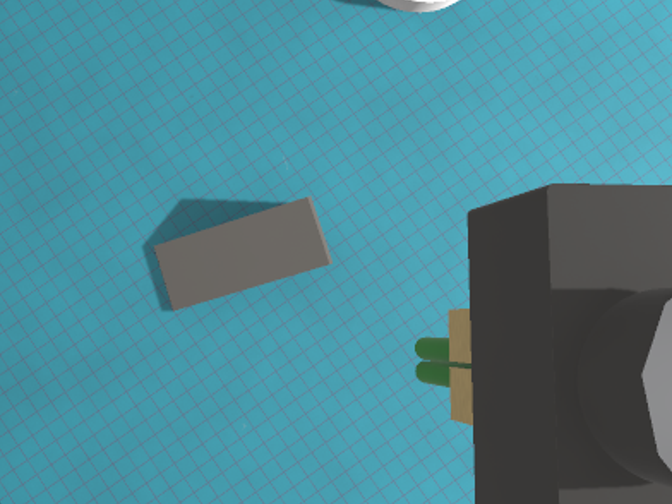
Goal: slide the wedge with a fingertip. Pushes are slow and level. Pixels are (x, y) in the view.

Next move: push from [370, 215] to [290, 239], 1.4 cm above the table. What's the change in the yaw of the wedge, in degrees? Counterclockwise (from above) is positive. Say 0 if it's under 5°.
0
